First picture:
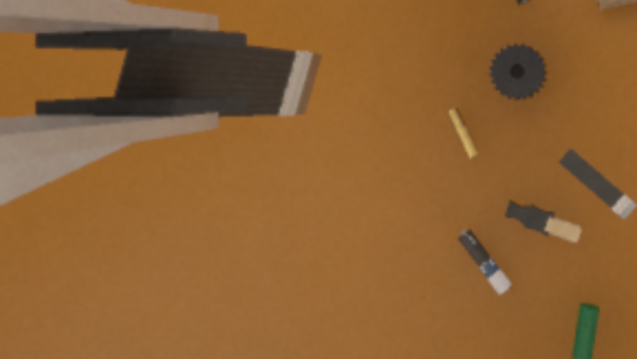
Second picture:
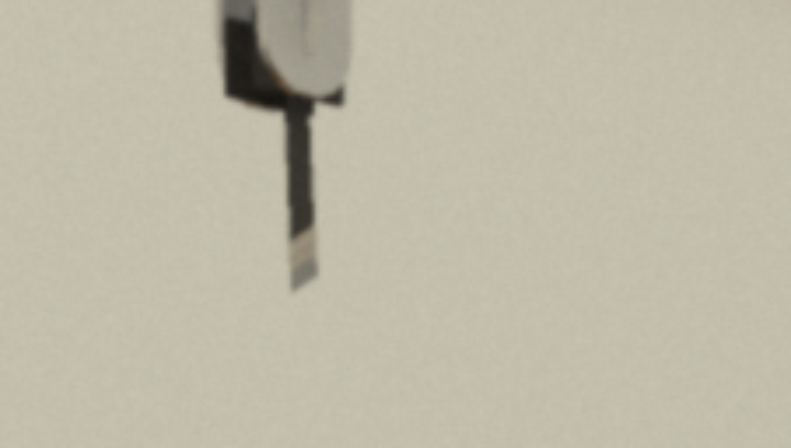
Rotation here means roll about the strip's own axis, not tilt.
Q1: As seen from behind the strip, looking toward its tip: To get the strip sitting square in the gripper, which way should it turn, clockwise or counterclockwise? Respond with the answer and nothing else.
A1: Counterclockwise
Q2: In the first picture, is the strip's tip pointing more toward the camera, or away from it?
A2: Away
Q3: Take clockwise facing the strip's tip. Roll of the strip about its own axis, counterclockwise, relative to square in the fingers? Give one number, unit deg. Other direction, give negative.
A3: 18
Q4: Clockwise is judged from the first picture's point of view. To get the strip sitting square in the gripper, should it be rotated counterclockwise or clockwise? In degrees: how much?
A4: Counterclockwise, 18°
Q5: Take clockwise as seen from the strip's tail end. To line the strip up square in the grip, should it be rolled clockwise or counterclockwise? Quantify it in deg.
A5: Counterclockwise, 18°
